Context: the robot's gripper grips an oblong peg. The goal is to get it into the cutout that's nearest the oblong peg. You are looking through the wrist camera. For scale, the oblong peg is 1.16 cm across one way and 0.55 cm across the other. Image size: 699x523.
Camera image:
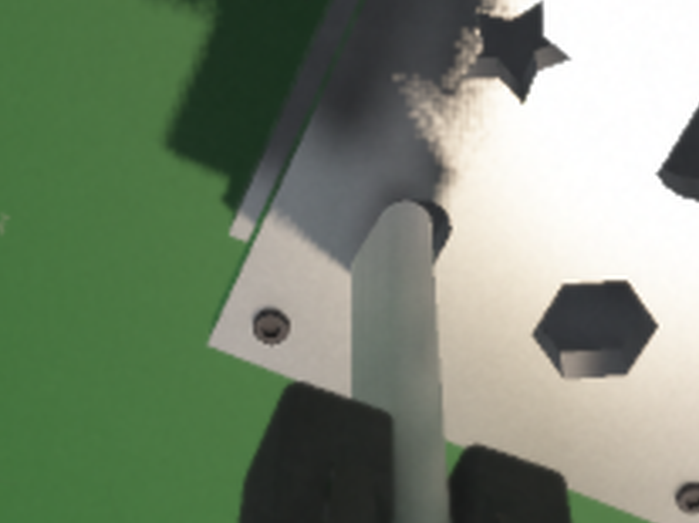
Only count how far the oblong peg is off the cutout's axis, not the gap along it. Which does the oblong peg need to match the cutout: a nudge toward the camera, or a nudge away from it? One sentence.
It needs a nudge away from the camera.
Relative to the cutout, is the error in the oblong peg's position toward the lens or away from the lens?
Toward the lens
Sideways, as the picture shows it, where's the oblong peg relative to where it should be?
Too far left
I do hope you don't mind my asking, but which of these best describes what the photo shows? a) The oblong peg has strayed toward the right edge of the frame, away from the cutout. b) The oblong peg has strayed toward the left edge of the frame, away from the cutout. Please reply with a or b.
b
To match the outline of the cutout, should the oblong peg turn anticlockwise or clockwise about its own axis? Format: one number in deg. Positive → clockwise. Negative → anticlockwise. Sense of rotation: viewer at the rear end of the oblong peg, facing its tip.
-3
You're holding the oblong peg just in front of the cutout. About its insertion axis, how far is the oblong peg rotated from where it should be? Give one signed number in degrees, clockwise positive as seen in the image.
+3°
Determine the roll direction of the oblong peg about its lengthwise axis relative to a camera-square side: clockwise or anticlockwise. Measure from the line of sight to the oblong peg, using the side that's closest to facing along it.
Clockwise
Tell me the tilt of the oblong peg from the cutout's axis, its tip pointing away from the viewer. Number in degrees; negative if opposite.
-6
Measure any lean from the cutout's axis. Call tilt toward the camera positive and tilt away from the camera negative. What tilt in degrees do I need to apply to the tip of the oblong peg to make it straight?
-6°
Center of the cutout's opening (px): (409, 250)
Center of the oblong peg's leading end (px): (391, 246)
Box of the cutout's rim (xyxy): [368, 200, 451, 298]
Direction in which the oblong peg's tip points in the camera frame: [-0.02, -0.69, 0.72]
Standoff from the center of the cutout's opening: 1 mm
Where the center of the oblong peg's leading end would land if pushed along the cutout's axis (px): (391, 243)
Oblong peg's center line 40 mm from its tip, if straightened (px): (387, 460)
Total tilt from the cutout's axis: 6°
